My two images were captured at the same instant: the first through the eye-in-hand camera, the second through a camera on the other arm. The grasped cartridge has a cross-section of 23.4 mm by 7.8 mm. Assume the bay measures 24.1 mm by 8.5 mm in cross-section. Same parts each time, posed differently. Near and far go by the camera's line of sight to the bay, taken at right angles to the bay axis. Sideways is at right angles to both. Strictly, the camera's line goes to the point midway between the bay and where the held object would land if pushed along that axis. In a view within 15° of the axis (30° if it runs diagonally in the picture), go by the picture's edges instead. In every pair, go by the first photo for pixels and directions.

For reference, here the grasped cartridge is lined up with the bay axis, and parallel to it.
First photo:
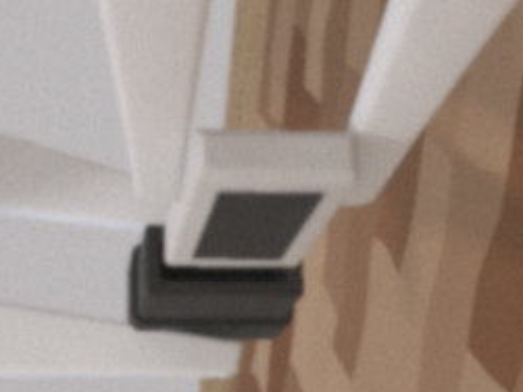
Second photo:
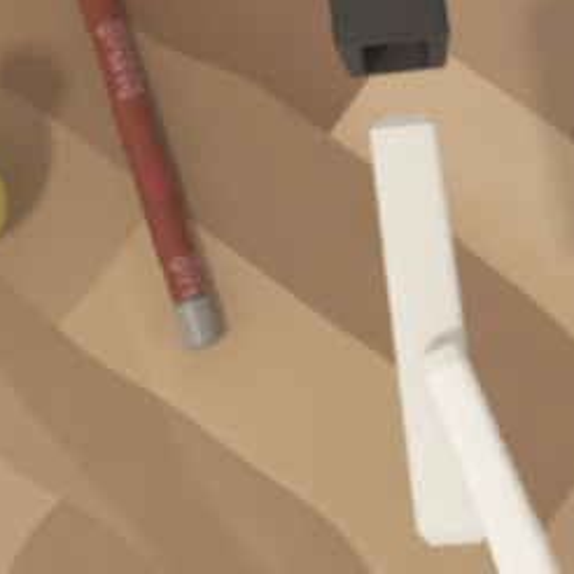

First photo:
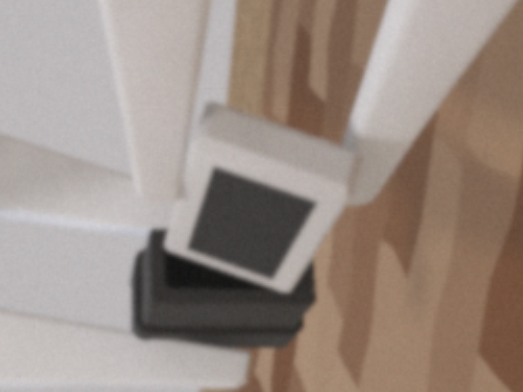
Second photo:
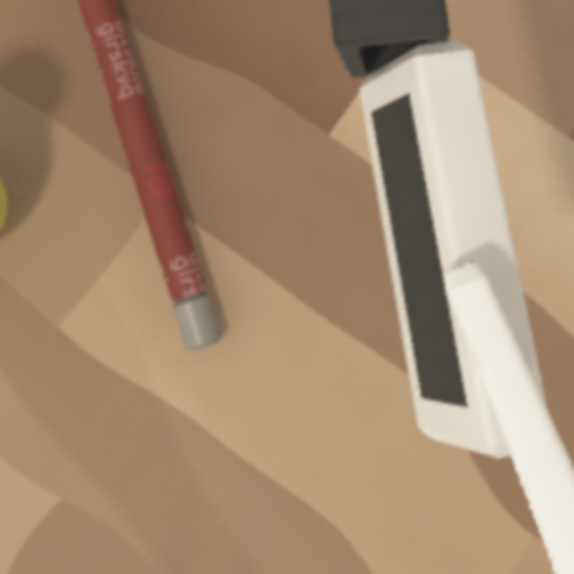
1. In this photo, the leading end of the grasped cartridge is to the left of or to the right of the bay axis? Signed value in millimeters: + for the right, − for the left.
-1
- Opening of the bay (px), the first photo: [232, 265]
